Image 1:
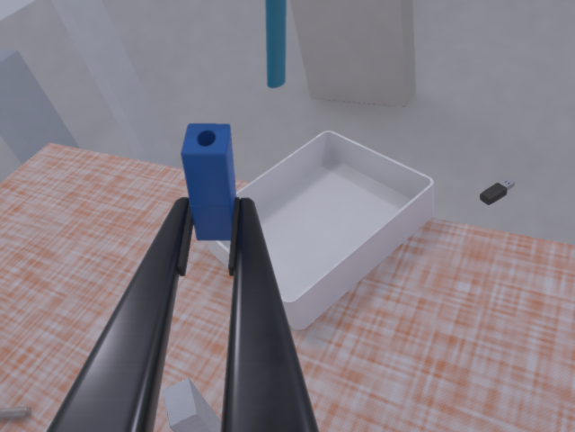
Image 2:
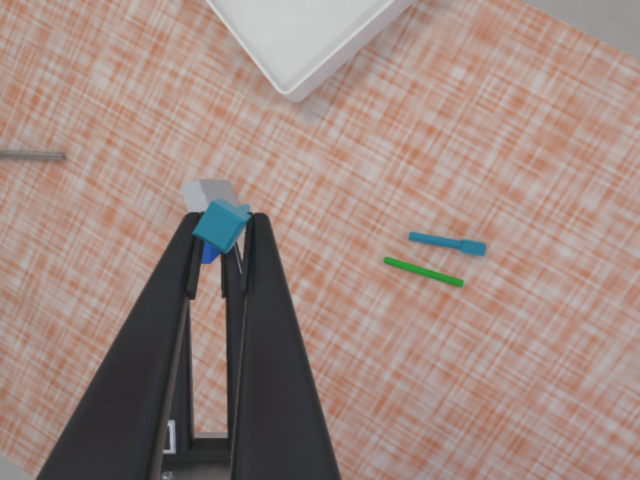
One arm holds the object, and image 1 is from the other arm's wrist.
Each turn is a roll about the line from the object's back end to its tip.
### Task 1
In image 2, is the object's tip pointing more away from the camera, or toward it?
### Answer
Away

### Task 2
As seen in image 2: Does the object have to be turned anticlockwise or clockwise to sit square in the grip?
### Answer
Anticlockwise
